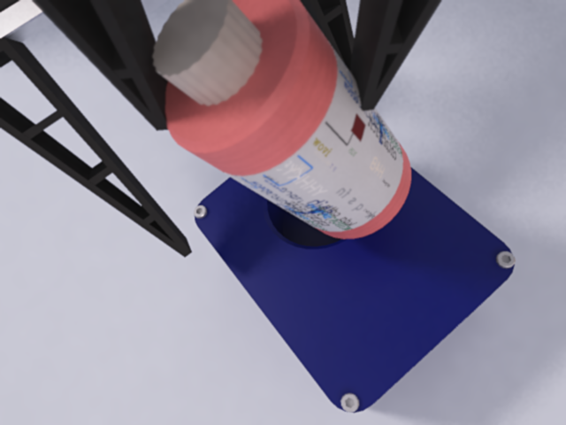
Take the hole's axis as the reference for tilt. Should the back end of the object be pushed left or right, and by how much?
Right, 19°
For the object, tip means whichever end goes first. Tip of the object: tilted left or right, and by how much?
Right by 19°
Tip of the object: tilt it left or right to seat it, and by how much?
Left by 19°
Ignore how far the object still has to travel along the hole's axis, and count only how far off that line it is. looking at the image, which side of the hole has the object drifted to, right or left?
right
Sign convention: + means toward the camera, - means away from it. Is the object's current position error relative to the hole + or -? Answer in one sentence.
The error is +.
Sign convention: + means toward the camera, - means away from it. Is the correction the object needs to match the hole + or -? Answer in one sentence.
The correction is -.
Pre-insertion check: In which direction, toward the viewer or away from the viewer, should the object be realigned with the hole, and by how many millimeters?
Away from the viewer, 12 mm
